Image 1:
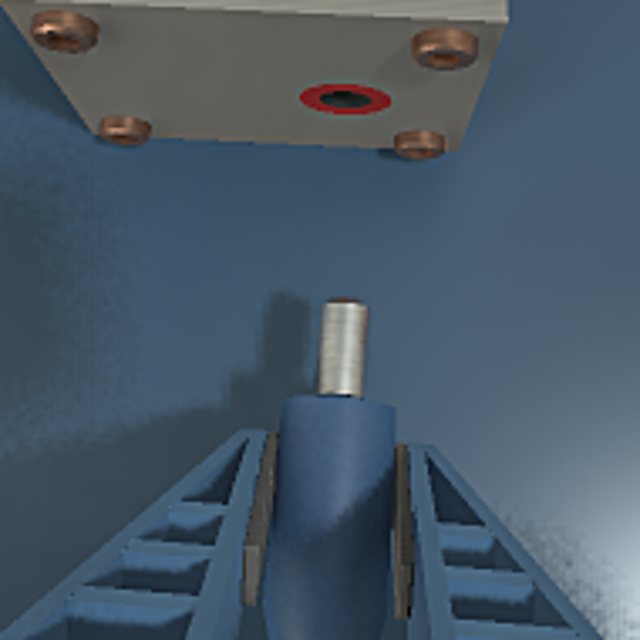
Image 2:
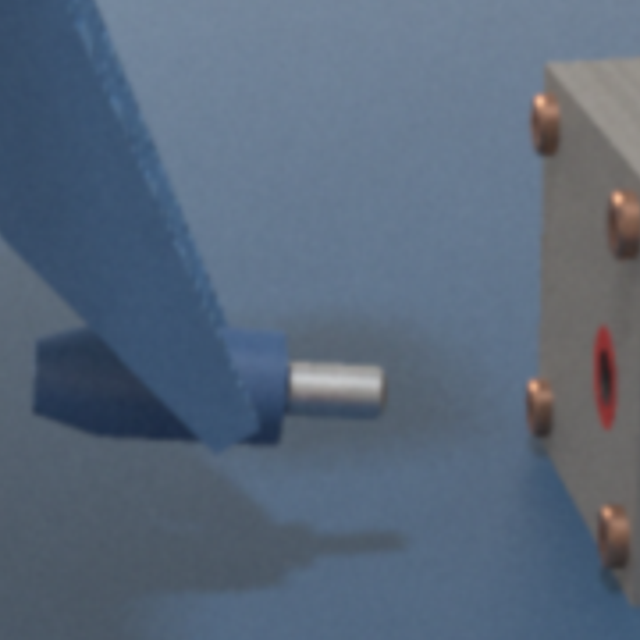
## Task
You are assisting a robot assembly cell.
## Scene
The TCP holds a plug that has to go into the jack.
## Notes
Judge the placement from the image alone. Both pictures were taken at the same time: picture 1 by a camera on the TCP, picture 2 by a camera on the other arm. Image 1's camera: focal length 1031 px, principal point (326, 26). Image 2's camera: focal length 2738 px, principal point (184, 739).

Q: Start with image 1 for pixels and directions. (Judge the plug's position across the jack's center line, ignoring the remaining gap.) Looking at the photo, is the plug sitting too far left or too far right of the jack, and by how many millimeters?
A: Too far right, 1.1 mm
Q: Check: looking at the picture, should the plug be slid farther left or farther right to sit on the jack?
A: Farther left
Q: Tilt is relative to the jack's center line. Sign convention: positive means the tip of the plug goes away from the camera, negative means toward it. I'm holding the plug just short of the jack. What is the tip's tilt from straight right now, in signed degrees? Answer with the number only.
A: 7
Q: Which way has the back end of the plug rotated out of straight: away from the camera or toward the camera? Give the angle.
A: Toward the camera, 7°
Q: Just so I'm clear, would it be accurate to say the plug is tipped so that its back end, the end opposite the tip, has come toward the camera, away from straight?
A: Yes
